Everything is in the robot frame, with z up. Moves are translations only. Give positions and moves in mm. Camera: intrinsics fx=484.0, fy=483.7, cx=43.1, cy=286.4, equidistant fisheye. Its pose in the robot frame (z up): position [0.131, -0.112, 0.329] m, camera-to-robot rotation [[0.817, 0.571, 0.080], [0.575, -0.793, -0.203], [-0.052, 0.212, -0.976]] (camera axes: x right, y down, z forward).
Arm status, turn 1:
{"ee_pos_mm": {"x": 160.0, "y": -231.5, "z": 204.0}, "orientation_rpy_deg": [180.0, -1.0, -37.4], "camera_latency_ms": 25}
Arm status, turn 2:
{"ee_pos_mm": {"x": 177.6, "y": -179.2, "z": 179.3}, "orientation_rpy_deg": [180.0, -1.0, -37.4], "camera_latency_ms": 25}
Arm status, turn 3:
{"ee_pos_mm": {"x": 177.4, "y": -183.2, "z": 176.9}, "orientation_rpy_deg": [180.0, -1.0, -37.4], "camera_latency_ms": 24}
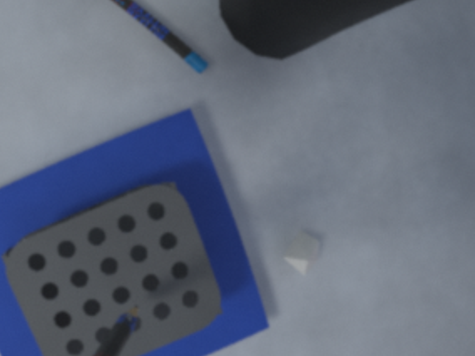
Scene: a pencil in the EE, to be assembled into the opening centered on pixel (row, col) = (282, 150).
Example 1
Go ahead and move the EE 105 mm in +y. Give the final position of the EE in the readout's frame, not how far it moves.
{"x": 177.4, "y": -78.2, "z": 176.9}
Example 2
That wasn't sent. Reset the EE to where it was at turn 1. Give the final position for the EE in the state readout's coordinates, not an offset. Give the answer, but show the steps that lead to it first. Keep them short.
Now at {"x": 177.4, "y": -183.2, "z": 176.9}
Move by {"x": -17.4, "y": -48.3, "z": 27.1}
x: 177.4 - 17.4 = 160.0
y: -183.2 - 48.3 = -231.5
z: 176.9 + 27.1 = 204.0
So: {"x": 160.0, "y": -231.5, "z": 204.0}
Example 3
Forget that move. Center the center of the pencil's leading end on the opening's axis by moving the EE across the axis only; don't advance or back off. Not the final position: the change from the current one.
{"x": 0.2, "y": 14.8, "z": 0.0}
